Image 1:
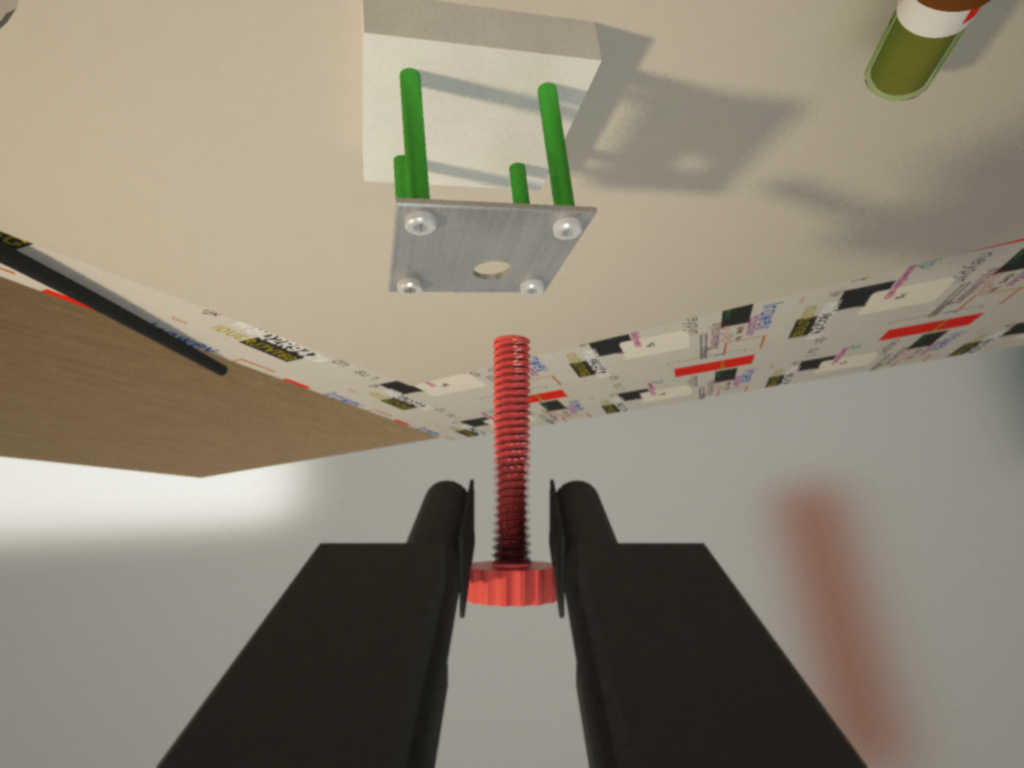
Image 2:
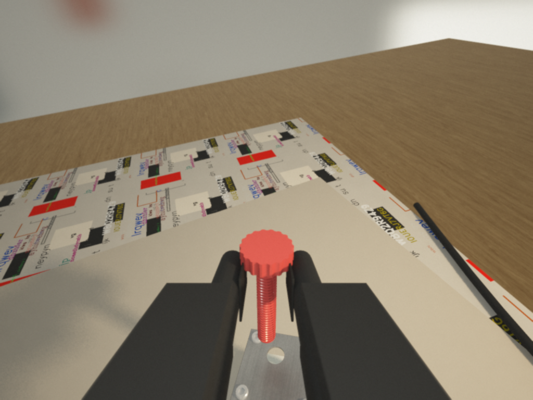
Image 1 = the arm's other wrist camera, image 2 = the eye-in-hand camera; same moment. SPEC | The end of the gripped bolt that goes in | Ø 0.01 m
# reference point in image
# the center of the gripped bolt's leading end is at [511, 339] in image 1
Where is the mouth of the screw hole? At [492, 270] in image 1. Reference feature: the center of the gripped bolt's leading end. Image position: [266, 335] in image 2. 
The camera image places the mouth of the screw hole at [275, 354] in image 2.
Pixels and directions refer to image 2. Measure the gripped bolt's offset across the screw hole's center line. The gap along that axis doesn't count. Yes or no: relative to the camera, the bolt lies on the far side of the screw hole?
Yes
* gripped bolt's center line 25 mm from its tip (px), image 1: [511, 436]
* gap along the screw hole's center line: 2.0 cm

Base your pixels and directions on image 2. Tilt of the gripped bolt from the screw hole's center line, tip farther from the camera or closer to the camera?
closer

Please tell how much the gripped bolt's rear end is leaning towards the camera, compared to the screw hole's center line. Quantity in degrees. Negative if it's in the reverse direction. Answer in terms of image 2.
-4
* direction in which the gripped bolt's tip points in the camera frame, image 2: [0.00, 0.85, 0.52]
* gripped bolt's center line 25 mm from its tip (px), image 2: [266, 304]
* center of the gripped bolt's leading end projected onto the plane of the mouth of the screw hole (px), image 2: [270, 353]
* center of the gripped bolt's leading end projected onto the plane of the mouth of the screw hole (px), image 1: [503, 270]
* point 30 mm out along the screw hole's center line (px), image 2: [270, 326]

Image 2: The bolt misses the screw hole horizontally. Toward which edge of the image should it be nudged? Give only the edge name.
right

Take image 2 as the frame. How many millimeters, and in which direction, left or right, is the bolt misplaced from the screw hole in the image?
3 mm, left

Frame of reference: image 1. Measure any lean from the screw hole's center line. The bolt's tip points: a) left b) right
b

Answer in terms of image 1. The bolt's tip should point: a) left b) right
a

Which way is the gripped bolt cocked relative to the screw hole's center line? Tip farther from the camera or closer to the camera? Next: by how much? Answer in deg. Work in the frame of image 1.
4° closer
